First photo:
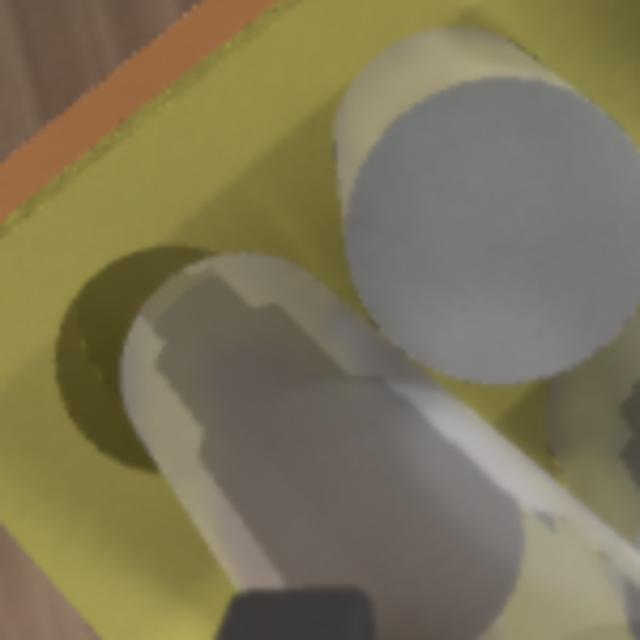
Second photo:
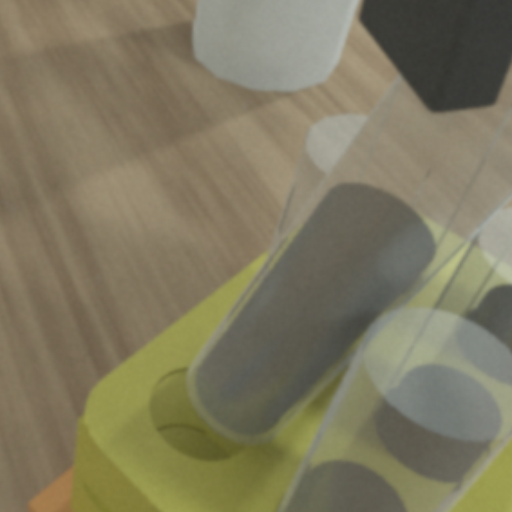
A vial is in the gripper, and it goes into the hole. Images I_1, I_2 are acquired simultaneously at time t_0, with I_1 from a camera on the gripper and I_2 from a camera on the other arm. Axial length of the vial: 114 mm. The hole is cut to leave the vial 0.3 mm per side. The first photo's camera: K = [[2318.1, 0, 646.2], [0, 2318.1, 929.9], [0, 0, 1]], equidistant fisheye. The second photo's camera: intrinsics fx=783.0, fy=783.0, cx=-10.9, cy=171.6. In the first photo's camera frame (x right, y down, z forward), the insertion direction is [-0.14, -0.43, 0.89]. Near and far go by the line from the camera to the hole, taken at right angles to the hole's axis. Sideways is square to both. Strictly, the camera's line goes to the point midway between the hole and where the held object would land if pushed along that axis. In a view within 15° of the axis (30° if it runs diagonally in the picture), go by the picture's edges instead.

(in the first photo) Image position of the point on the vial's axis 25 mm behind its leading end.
(289, 428)
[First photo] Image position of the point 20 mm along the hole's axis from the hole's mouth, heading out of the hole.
(161, 402)
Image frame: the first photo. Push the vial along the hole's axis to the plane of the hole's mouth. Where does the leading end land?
(238, 356)
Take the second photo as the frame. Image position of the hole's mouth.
(201, 411)
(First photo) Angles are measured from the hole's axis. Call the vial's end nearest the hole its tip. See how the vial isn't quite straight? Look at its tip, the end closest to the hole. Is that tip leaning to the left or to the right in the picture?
Left
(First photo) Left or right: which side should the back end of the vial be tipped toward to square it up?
Left
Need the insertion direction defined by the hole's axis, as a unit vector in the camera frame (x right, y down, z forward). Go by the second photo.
[0.03, 0.73, 0.68]
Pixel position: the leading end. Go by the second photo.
(234, 397)
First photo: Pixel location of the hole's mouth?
(172, 361)
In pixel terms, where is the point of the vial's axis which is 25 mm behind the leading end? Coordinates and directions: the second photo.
(282, 339)
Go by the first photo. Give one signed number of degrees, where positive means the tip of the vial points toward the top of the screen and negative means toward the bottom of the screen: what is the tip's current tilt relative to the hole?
3
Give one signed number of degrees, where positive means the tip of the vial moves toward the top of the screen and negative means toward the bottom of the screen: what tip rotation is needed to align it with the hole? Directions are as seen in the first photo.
-3
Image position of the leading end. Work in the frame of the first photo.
(236, 366)
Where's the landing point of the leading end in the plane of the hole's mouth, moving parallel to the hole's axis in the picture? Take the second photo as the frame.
(230, 409)
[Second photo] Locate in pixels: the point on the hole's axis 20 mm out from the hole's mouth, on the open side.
(215, 365)
